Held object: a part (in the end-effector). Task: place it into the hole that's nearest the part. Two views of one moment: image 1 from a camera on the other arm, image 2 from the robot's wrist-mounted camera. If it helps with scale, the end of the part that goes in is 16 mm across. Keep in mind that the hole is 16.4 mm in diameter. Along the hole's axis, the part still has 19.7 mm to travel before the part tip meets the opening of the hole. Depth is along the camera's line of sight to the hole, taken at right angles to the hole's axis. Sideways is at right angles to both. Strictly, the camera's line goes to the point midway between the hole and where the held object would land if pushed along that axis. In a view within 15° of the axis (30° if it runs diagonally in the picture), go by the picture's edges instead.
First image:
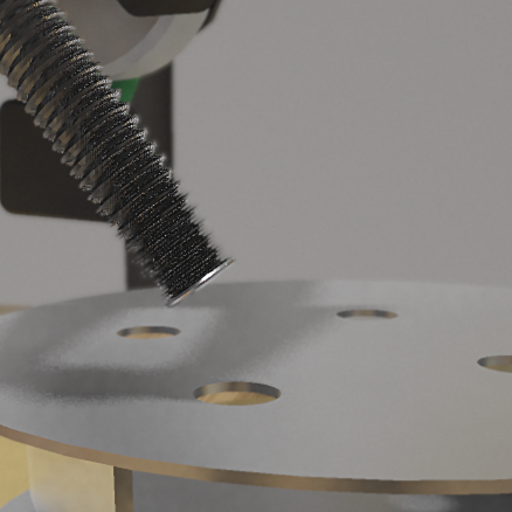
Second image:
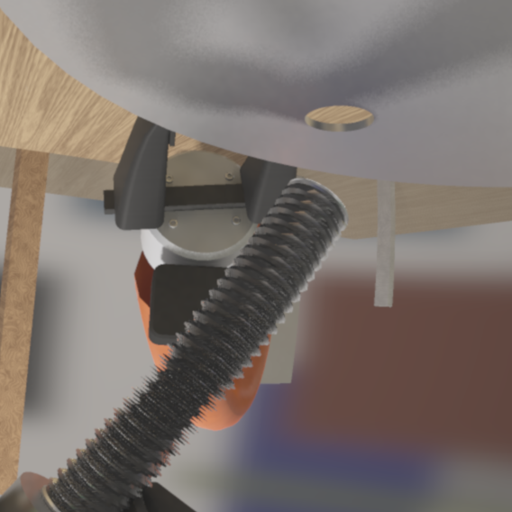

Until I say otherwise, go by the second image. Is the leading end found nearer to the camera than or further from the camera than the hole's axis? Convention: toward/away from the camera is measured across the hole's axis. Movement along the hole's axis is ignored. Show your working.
The second image: leading end at [318, 202], hole at [339, 119]
The first image: leading end at [202, 286], hole at [236, 393]
Let g be the gap along the axis, d the offset away from the second image's camera, and s the offset to the right in the second image
s ≈ -5.2 mm
In the second image it looks 17.2 mm out along the axis: 0.94 g + 0.35 d + 0.01 s = 17.2
In the first image it looks 19.2 mm out along the axis: 0.96 g - 0.24 d + 0.12 s = 19.2
Solving: g = 19.7 mm, d = -3.7 mm
=> Nearer
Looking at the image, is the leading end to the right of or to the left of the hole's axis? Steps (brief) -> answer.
Leading end at [318, 202], hole at [339, 119]
Gap along the axis ≈ 19.7 mm
Pushed straight in, it lands at [316, 114]
Its miss has a component of 22.3 px to the left
Scale that way ≈ 4.32 px/mm
Offset = 22.3 / 4.32 = 5.2 mm
=> Left
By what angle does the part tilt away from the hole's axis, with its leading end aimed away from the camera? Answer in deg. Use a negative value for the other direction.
21
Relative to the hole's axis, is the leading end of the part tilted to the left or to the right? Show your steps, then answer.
Leading end at [318, 202]
50 mm back along its center line: [174, 398]
If it were straight, that would be at [296, 441]
The difference has a component of 115.5 px to the left
At about 4.87 px/mm, that's 115.5 / 4.87 = 23.7 mm
Its rear end leans asin(23.7 / 50) = 28° that way, so its leading end points to the right
=> Right
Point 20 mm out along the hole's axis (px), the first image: [236, 285]
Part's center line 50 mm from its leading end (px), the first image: [37, 49]
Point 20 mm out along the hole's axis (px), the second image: [341, 207]
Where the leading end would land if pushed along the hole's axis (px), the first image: [203, 391]
